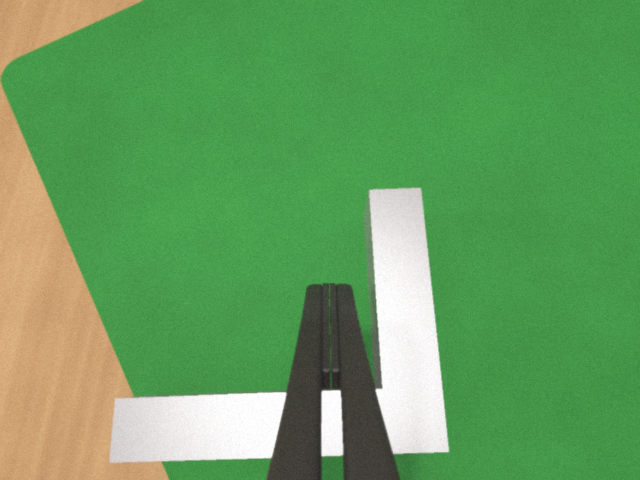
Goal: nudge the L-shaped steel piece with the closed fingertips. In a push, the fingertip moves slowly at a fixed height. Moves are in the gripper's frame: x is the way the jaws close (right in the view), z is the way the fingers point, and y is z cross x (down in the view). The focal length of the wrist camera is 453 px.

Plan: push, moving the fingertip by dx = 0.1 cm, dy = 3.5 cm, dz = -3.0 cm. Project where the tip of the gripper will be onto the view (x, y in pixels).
[336, 452]

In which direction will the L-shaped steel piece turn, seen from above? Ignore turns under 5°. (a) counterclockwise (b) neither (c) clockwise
b
